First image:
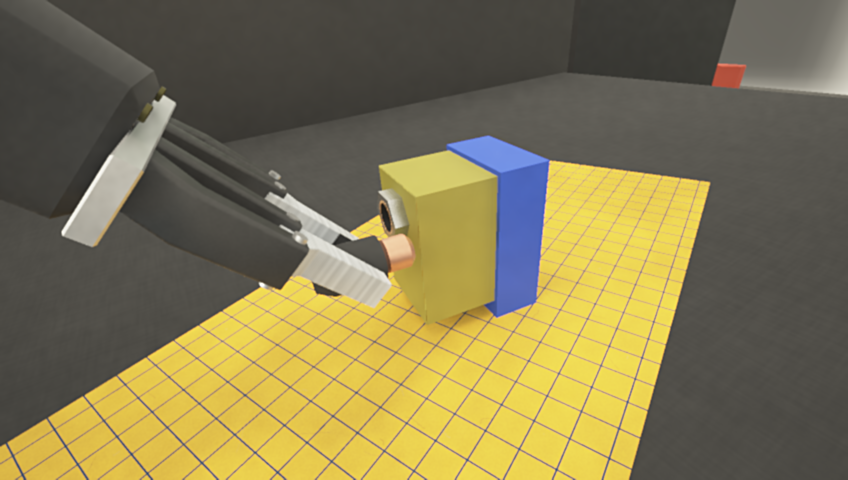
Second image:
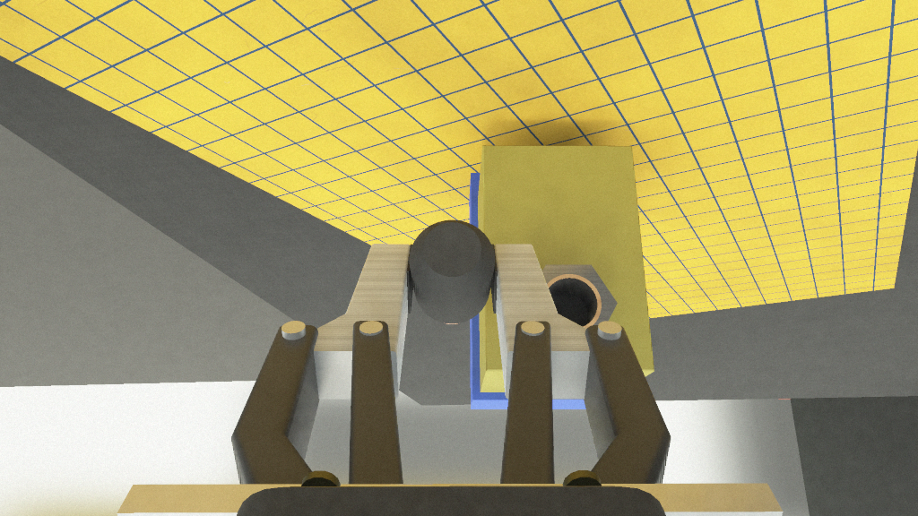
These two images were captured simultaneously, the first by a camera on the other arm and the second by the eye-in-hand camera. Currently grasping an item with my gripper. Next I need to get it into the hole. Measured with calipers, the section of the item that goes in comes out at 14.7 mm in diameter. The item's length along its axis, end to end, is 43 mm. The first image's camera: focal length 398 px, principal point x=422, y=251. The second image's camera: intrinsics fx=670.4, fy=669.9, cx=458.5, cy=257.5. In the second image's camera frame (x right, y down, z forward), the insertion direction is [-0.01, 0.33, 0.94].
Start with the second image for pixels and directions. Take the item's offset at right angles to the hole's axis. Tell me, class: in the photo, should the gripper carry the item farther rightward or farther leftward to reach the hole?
It should carry it farther rightward.

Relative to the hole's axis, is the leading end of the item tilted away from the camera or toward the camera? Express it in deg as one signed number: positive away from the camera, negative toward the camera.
0

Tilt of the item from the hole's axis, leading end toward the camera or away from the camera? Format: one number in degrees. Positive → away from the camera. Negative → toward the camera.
0
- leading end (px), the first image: x=410, y=248
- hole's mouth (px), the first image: x=385, y=217
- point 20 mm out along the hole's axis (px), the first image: x=347, y=227
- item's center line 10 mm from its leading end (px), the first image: x=388, y=255
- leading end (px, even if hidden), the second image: x=452, y=301
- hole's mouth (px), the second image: x=570, y=303
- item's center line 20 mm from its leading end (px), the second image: x=452, y=279
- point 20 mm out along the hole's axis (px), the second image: x=583, y=282
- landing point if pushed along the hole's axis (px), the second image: x=452, y=302
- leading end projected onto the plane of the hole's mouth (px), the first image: x=412, y=248
